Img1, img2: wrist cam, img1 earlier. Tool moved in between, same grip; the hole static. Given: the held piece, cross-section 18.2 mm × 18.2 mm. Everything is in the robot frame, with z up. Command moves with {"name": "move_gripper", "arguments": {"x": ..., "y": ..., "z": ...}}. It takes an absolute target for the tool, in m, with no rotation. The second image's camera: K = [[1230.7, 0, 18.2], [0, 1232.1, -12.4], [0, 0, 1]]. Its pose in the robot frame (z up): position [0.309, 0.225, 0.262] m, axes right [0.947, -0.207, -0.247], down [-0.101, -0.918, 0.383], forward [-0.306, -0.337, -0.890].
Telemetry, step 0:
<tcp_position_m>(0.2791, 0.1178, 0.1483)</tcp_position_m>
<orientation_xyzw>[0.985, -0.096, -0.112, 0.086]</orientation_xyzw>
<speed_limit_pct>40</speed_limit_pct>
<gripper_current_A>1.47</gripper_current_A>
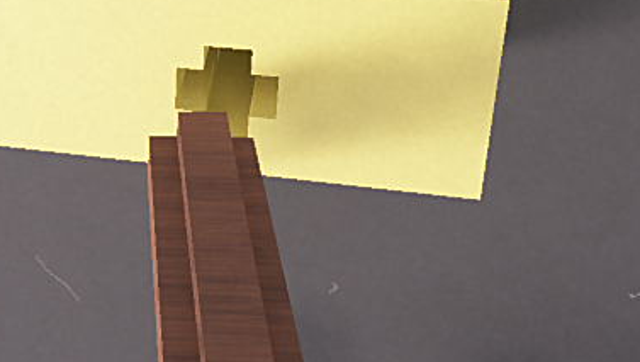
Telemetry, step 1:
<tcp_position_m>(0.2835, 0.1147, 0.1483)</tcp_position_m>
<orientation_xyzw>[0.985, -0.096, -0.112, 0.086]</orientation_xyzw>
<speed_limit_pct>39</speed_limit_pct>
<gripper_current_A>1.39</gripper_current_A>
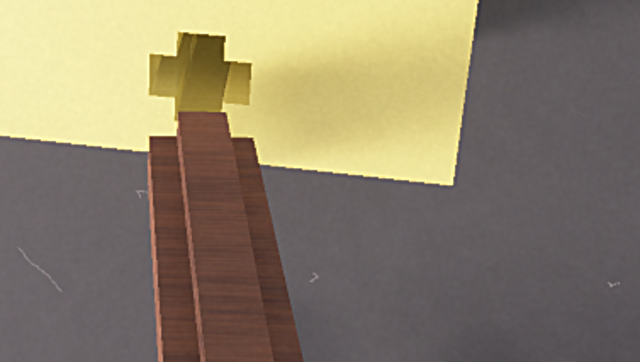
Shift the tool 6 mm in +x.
{"name": "move_gripper", "arguments": {"x": 0.2895, "y": 0.1147, "z": 0.1483}}
